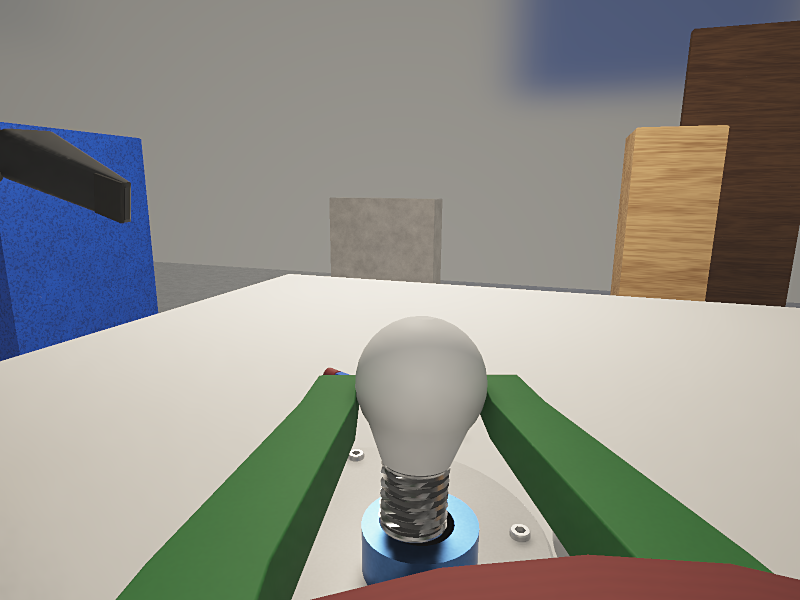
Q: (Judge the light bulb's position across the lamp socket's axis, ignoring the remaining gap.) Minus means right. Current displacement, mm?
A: 1.9 mm
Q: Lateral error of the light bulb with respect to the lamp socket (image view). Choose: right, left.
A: Left
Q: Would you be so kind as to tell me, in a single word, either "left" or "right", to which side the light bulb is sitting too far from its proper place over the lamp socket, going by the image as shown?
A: left
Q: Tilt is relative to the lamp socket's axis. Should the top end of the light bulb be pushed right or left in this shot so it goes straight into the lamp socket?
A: Left.
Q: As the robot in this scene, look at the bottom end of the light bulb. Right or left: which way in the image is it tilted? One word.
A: left
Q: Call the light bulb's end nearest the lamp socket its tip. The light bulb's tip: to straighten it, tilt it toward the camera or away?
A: Away, by 4°.
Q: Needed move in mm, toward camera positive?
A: -3.4 mm
